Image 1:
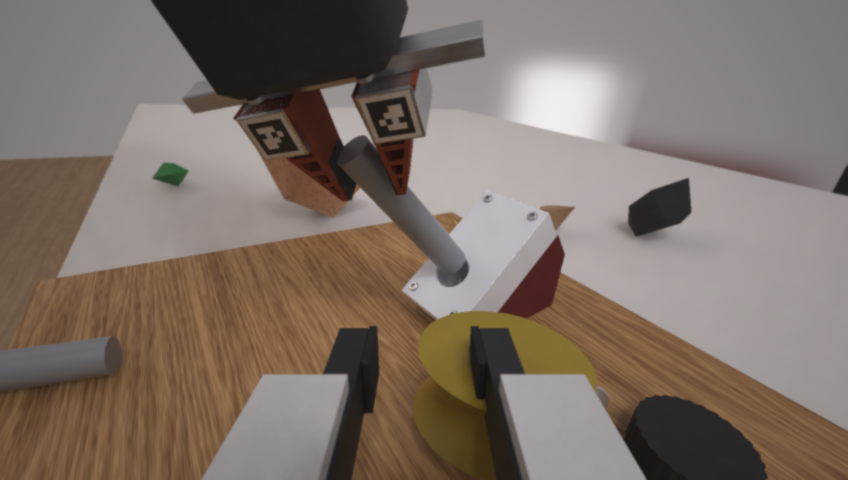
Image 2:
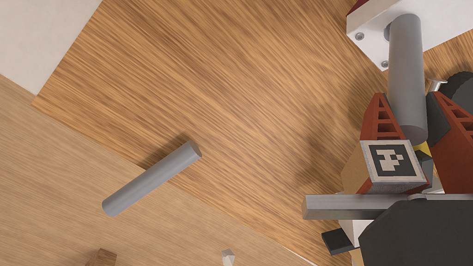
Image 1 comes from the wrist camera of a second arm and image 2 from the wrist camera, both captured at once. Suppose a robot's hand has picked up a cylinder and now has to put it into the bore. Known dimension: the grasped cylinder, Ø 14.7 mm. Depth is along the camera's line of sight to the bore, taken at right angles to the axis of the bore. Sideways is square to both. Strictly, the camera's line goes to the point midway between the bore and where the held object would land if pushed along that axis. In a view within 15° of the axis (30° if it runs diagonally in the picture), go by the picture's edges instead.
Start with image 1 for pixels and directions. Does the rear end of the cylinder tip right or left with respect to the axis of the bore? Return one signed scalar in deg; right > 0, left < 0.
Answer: -4
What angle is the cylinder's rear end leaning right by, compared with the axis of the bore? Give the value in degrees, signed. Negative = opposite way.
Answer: -4
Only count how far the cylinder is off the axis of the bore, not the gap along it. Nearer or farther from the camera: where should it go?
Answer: nearer
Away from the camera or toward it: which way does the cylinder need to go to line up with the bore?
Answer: toward
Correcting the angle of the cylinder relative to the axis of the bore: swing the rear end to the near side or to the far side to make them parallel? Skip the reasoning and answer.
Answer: near side
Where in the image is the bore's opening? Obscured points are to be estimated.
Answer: (452,271)
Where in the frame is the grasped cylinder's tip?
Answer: (452,261)
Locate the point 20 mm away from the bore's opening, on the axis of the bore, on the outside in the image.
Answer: (434,249)
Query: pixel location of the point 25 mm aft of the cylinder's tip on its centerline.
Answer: (425,232)
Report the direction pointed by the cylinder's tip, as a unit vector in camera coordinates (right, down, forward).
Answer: [0.52, 0.56, 0.64]
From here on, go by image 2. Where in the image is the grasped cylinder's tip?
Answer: (404,25)
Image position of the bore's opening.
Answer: (400,31)
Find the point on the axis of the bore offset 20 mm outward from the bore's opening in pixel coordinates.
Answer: (403,55)
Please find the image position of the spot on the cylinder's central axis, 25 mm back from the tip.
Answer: (405,54)
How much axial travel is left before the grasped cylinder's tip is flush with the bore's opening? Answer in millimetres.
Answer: 1.3 mm
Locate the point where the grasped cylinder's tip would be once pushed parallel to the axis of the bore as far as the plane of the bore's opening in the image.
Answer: (404,24)
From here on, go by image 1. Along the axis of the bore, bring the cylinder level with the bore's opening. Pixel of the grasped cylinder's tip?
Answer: (453,262)
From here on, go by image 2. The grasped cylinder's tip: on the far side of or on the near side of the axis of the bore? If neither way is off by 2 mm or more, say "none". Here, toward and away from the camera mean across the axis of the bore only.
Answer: near side
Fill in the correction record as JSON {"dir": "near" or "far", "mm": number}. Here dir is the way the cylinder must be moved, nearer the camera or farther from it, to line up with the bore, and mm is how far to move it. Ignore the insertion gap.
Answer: {"dir": "far", "mm": 4.2}
